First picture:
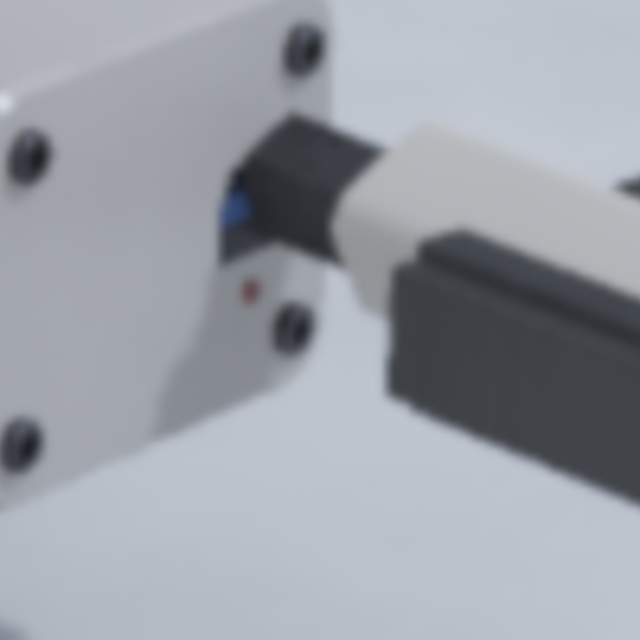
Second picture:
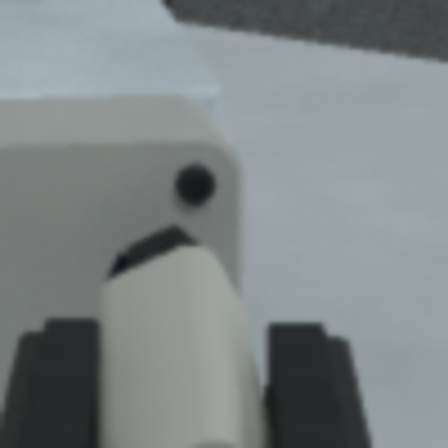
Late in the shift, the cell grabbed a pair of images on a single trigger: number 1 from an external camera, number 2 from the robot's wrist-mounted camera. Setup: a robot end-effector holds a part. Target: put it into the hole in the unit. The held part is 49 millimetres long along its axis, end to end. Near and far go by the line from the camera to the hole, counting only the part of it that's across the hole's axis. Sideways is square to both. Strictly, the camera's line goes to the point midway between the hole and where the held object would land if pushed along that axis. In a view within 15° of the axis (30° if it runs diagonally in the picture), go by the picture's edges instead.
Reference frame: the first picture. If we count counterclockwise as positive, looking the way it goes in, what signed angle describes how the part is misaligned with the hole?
26.4°
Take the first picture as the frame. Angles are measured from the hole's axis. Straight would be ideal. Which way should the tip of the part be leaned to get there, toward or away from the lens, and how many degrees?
Toward the lens, 4.5°
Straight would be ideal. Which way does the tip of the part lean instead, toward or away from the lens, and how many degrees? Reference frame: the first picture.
Away from the lens, 4.5°
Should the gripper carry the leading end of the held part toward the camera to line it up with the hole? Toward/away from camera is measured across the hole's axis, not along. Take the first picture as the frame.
Yes
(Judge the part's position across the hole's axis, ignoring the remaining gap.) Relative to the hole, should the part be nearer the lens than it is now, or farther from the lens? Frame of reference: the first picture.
Nearer
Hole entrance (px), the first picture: (252, 206)
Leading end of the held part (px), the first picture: (276, 166)
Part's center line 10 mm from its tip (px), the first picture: (376, 207)
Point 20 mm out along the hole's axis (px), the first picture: (471, 269)
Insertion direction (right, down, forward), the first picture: [-0.74, -0.17, 0.65]
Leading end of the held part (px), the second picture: (166, 262)
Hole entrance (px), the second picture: (145, 286)
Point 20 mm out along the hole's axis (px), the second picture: (174, 361)
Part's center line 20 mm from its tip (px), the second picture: (175, 346)
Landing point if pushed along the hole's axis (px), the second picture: (165, 260)
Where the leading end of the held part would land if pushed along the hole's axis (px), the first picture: (270, 165)
